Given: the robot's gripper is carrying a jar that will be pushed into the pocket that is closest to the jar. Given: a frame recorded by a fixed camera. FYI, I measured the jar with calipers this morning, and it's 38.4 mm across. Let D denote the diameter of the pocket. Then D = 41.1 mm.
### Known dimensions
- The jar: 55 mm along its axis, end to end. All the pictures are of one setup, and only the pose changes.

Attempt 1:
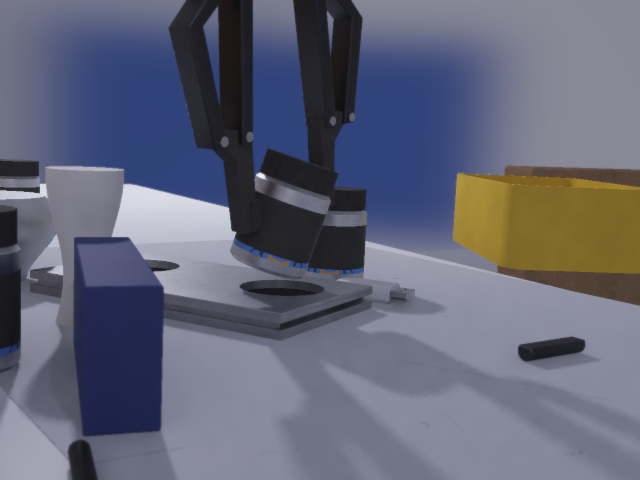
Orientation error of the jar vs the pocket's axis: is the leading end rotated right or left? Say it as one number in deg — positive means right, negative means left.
-17

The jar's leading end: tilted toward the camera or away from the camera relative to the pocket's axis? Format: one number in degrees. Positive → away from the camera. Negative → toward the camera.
0

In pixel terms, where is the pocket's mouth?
[282, 287]

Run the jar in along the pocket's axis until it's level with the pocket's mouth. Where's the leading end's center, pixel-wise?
[265, 283]

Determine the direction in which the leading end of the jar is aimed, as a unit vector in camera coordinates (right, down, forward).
[-0.33, 0.94, 0.10]

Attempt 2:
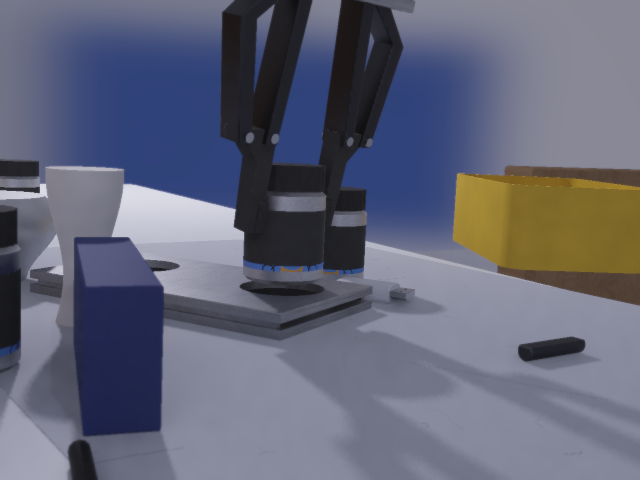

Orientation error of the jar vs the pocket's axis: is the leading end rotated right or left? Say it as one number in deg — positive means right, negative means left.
0

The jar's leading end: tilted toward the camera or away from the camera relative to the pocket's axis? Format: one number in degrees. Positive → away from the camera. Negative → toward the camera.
0

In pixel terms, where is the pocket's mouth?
[282, 287]

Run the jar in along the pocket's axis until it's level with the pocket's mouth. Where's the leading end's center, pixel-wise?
[282, 287]

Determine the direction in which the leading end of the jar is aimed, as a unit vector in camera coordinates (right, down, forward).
[-0.05, 0.99, 0.12]

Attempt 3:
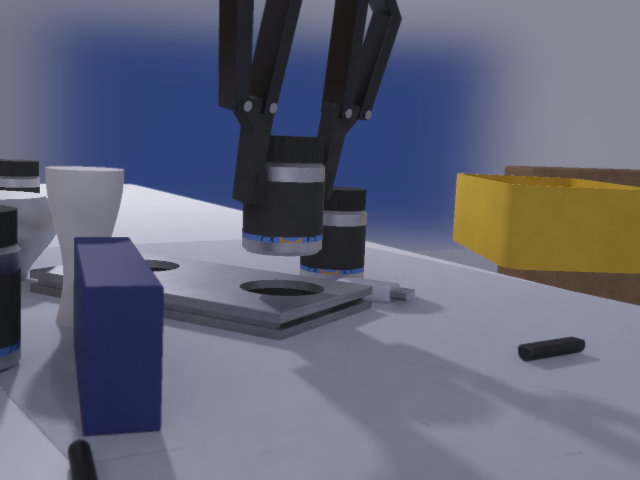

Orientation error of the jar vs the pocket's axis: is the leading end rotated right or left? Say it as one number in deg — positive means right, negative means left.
0

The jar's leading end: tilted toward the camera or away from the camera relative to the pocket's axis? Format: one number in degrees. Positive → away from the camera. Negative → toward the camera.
0

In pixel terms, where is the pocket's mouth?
[282, 287]

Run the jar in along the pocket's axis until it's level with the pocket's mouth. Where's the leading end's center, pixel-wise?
[280, 287]

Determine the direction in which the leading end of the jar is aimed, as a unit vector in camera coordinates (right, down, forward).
[-0.04, 0.99, 0.13]

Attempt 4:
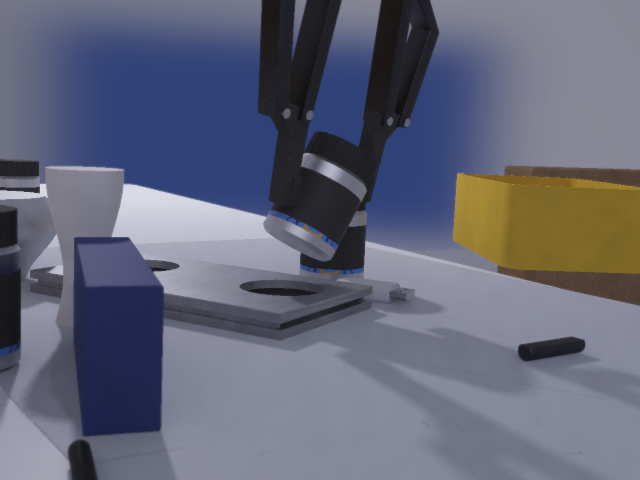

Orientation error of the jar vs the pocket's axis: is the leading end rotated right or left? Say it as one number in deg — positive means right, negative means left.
-25

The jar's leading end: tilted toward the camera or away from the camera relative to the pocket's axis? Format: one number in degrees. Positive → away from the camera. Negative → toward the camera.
-15

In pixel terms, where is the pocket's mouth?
[282, 287]

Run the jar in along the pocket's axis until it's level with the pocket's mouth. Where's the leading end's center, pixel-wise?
[293, 282]

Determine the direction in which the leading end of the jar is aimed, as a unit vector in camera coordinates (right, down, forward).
[-0.46, 0.88, -0.14]

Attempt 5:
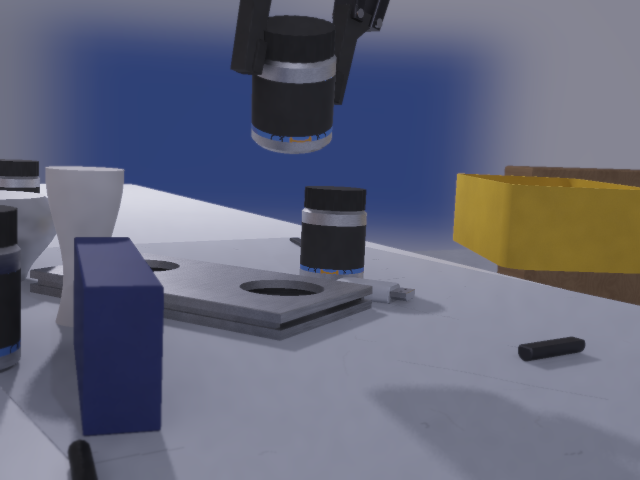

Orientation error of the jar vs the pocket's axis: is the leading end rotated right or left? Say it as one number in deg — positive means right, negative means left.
0

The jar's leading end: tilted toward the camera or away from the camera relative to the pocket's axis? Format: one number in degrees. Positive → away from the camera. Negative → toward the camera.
22

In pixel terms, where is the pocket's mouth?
[282, 287]

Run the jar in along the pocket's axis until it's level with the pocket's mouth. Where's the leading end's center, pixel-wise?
[285, 285]

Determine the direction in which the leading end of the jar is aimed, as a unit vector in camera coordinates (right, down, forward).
[-0.05, 0.87, 0.48]

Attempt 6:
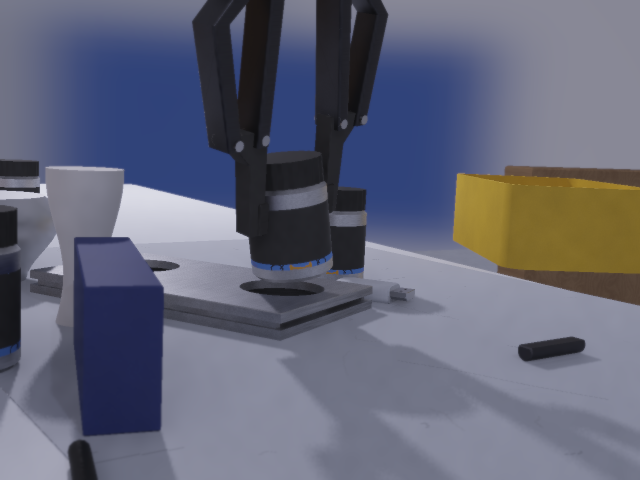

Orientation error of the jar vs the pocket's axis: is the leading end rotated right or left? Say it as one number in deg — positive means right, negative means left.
7

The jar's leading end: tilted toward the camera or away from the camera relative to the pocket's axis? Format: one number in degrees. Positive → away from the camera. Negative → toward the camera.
7

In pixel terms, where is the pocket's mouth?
[282, 287]

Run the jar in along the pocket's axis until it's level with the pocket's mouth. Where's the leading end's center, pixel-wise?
[292, 289]

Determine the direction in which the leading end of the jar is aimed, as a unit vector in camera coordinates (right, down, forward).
[0.08, 0.97, 0.25]

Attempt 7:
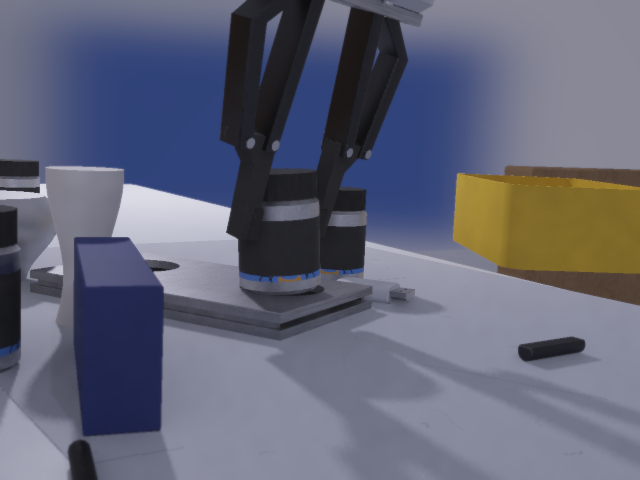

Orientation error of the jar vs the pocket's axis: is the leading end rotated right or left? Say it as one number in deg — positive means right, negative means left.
4

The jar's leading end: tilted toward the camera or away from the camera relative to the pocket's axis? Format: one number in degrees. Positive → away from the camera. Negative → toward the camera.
2

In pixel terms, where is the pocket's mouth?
[282, 287]

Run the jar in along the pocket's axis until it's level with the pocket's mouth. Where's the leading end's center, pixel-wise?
[279, 289]

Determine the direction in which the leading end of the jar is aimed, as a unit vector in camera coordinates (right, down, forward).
[0.01, 0.99, 0.16]

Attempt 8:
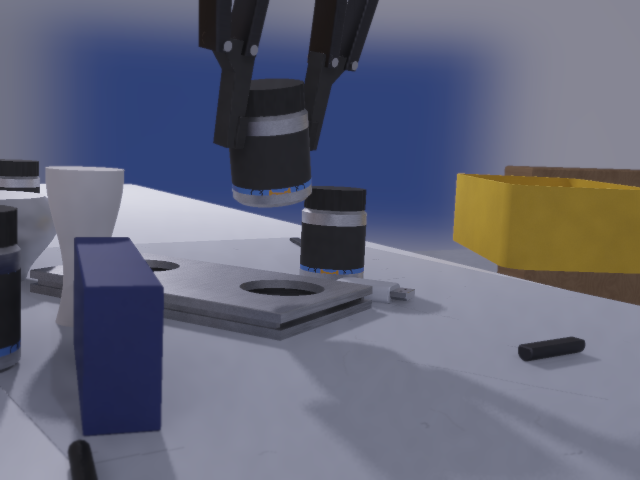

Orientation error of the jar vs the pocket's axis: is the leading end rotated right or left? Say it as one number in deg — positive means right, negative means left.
6

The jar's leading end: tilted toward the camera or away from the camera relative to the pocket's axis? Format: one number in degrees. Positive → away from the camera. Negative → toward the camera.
12

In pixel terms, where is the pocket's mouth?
[282, 287]

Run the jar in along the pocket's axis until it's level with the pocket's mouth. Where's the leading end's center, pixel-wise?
[269, 283]

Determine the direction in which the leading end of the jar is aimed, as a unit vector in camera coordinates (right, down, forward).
[0.05, 0.94, 0.33]
